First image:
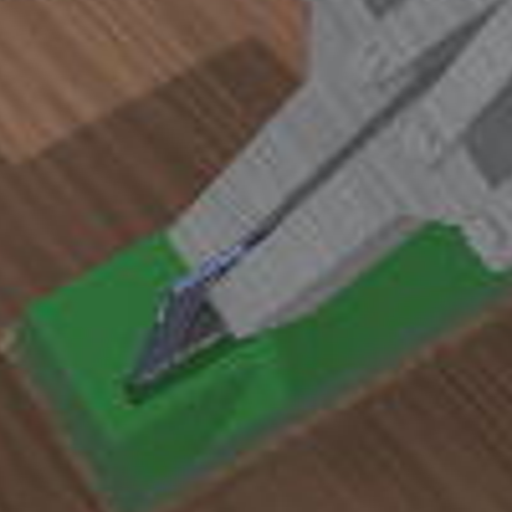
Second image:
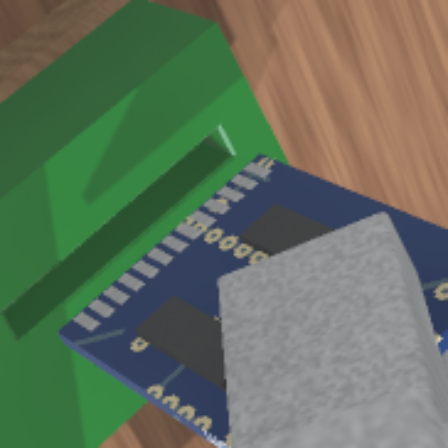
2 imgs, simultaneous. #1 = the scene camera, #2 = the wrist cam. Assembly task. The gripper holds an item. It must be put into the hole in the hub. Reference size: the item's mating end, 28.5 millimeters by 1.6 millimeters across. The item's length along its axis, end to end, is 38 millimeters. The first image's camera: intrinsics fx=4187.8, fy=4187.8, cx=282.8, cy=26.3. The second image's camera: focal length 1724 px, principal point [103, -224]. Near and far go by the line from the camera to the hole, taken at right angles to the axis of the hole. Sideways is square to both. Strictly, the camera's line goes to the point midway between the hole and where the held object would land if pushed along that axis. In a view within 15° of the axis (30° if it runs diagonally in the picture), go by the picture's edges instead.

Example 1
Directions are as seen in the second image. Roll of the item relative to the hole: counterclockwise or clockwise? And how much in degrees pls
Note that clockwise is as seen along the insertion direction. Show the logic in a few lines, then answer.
Across its leading end, its midline runs from [59, 337] to [261, 158]
Matched to the hole, that would run from [59, 337] to [261, 158]
So it's rolled about 0°
So: 0 degrees
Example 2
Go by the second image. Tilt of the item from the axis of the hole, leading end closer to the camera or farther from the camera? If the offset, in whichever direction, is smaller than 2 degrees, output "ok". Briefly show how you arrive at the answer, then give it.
If it were straight, the item would be seen about 37° from end-on
It's seen about 37° from end-on
Its tail end leans 37 - 37 = 0°
So: ok
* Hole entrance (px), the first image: [218, 342]
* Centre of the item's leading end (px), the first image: [221, 330]
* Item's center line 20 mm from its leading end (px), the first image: [242, 283]
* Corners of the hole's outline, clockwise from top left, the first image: [119, 384], [301, 278], [316, 301], [134, 407]
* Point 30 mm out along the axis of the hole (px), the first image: [250, 272]
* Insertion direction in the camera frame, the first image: [-0.15, 0.38, 0.91]
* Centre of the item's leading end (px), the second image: [164, 245]
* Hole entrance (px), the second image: [122, 231]
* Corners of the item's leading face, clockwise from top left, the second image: [56, 331], [258, 153], [265, 164], [63, 343]
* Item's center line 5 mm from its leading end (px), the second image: [191, 259]
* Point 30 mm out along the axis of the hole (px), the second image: [293, 323]
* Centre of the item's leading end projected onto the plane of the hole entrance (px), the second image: [127, 225]
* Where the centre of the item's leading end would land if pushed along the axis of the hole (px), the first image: [214, 346]
